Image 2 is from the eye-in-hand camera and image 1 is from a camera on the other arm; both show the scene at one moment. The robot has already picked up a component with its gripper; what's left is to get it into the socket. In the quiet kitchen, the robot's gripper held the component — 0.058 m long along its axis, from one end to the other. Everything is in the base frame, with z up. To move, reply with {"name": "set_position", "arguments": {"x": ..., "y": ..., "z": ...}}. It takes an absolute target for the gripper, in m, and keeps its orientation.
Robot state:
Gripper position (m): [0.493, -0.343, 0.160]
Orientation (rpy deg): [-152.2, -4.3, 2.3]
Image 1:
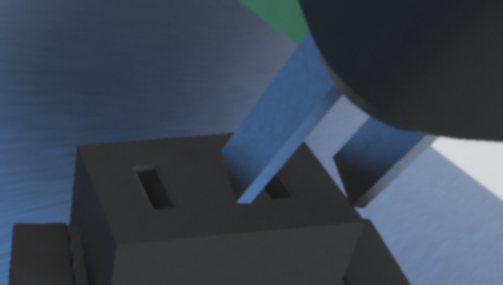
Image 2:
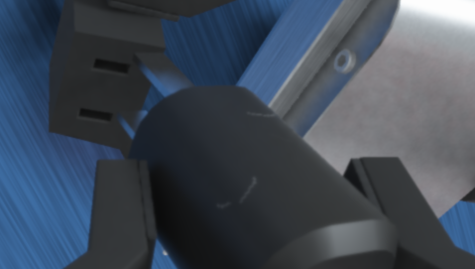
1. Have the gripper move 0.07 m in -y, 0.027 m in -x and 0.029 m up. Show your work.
Now at [0.493, -0.343, 0.160]
Move by [-0.027, -0.070, 0.029]
x: 0.493 - 0.027 = 0.466
y: -0.343 - 0.070 = -0.413
z: 0.160 + 0.029 = 0.189
Answer: {"name": "set_position", "arguments": {"x": 0.466, "y": -0.413, "z": 0.189}}
